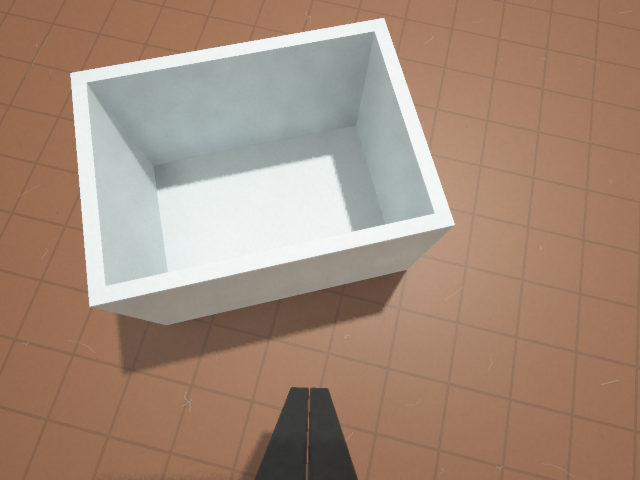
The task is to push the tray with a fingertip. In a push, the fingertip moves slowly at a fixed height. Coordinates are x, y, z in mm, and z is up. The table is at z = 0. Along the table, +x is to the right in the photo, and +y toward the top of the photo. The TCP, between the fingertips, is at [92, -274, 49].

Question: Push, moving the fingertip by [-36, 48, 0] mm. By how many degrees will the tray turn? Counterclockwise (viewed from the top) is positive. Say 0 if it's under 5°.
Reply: -25

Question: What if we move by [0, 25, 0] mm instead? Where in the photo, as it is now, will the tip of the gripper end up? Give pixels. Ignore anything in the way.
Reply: [309, 295]

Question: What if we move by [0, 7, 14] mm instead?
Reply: [309, 373]

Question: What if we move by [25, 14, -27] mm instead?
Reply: [391, 344]

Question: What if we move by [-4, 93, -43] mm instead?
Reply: [300, 138]

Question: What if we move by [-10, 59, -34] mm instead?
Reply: [282, 212]

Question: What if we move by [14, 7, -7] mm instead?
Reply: [365, 369]
